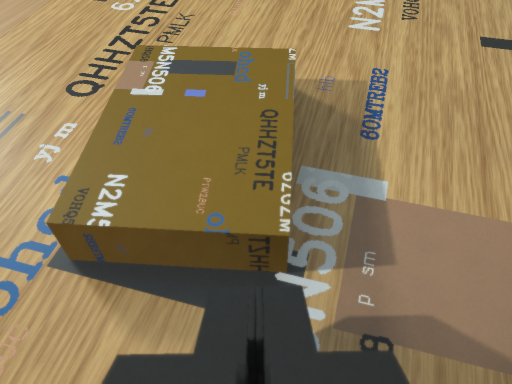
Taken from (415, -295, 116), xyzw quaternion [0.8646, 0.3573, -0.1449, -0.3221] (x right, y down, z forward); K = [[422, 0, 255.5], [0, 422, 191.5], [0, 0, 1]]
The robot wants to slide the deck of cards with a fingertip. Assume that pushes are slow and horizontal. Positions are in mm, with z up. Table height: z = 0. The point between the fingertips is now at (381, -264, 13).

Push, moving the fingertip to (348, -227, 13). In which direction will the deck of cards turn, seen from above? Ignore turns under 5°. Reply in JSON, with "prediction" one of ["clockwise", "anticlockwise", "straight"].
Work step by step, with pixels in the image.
The push goes from (257, 324) to (265, 180).
In the image, it goes mostly up.
The center of mass is at (198, 139). Projected to the push's height, it's at (197, 132).
The push's line passes right of the center of mass.
Pushing up, right of the center of mass, turns it counterclockwise.
Answer: {"prediction": "anticlockwise"}
